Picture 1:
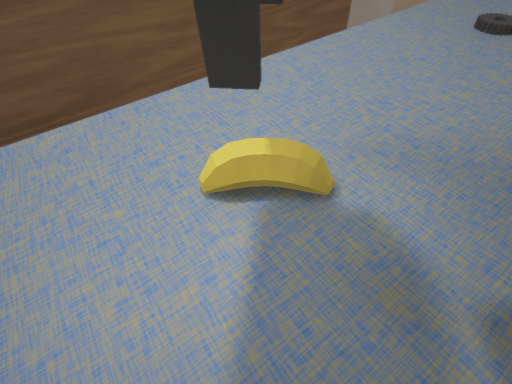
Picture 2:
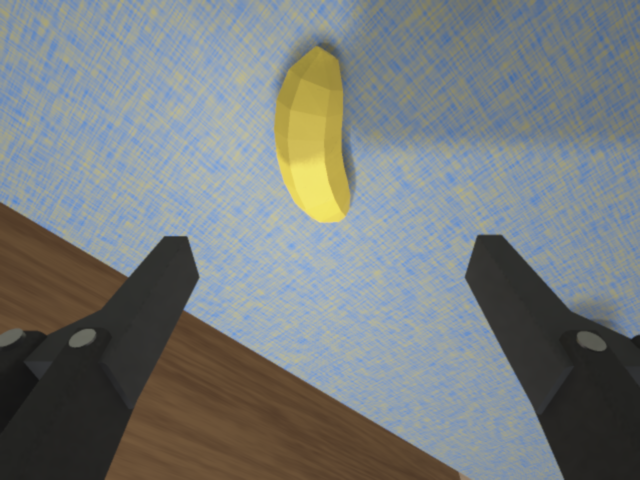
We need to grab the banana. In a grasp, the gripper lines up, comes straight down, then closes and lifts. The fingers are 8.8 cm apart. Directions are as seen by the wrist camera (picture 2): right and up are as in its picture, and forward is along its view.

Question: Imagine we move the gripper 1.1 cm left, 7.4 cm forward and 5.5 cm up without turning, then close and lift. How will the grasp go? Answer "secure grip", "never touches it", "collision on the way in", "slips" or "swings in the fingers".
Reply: secure grip
